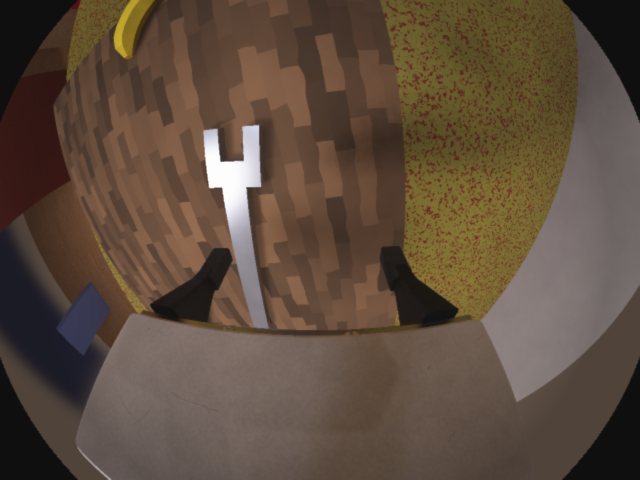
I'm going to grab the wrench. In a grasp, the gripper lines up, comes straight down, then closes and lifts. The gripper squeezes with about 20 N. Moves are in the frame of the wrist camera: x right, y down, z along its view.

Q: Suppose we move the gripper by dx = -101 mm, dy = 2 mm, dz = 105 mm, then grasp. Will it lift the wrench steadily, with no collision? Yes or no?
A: No

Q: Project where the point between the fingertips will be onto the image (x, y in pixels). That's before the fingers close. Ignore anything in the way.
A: (217, 248)

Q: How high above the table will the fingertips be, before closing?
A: 7 mm

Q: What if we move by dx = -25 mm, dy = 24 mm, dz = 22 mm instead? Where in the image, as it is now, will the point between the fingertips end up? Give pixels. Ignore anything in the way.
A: (267, 290)

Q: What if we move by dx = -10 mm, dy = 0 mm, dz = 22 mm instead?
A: (289, 251)

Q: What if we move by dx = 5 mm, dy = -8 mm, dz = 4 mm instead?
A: (314, 238)

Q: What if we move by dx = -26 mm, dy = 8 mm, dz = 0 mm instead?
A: (253, 270)
